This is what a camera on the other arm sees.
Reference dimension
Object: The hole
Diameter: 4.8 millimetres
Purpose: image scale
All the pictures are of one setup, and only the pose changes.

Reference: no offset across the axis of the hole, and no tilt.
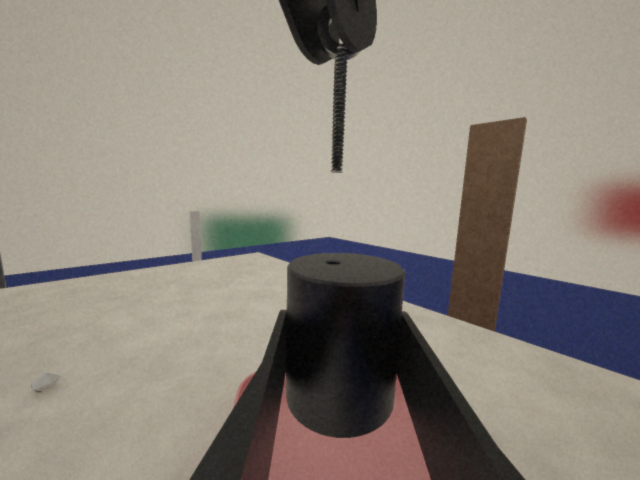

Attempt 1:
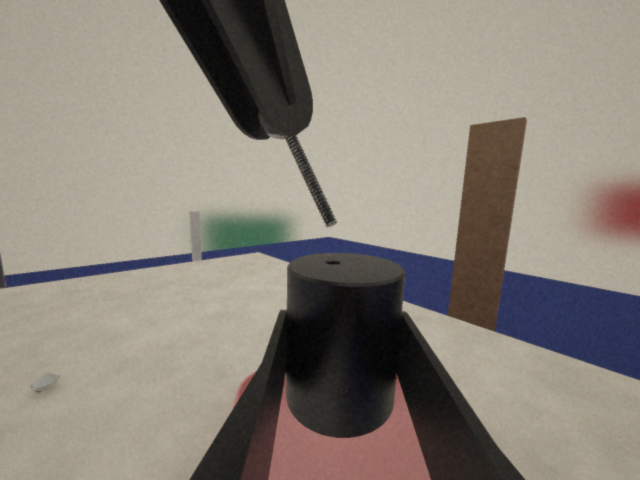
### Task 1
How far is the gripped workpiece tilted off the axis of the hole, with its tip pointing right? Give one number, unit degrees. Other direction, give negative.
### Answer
27

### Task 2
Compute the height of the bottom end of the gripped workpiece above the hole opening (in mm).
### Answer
12.9 mm

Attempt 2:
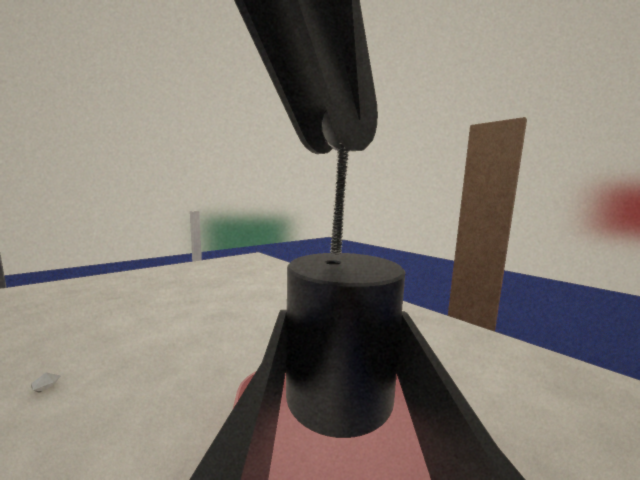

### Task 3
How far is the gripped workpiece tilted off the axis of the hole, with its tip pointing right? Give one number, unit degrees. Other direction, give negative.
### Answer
-2

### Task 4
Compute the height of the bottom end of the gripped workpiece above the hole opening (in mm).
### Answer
2.9 mm

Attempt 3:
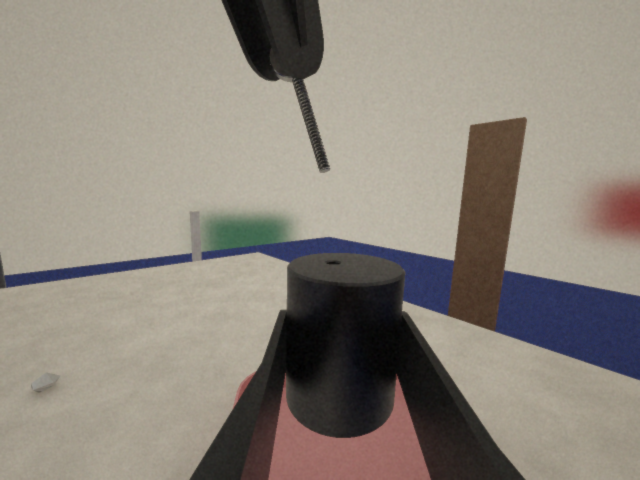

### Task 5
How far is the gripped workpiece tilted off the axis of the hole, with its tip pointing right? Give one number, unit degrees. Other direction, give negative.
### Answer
19

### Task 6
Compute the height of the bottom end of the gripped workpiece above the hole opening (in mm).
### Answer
29.4 mm
